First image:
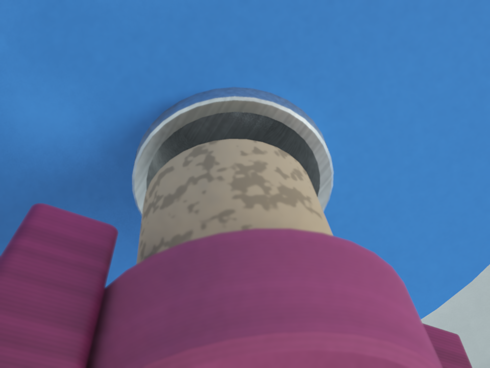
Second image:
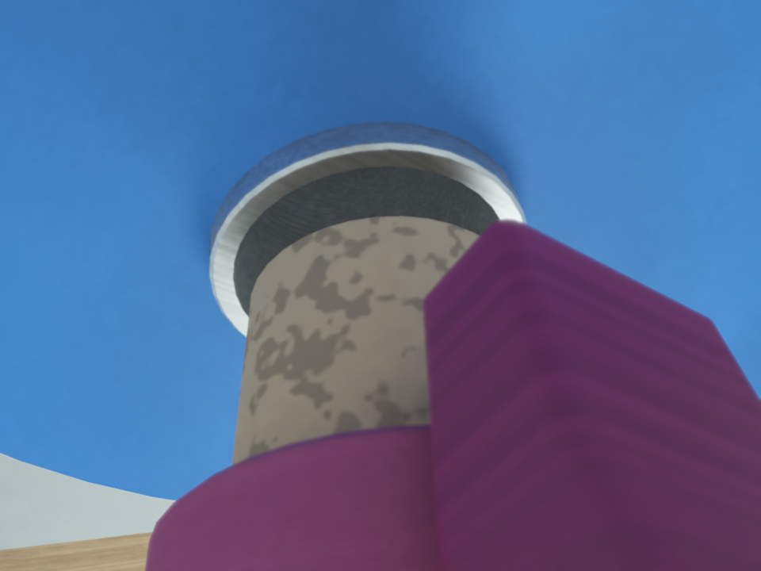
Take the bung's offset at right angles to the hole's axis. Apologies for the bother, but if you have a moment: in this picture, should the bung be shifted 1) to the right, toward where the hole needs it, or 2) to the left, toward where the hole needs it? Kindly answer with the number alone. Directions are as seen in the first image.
1
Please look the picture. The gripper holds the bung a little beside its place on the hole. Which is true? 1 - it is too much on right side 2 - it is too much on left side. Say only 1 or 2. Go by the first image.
2
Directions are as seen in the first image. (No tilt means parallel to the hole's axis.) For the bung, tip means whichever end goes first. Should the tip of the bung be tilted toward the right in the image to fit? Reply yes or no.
yes
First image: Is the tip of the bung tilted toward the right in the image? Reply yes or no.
no
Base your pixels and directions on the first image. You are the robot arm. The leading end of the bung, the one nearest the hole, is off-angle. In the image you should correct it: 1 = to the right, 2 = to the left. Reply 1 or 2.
1
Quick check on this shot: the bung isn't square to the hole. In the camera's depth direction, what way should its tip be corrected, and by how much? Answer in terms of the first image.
Away from the camera, 4°
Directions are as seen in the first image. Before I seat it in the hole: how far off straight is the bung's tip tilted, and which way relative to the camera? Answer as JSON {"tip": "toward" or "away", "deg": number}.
{"tip": "toward", "deg": 4}
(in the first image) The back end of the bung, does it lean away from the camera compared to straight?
Yes
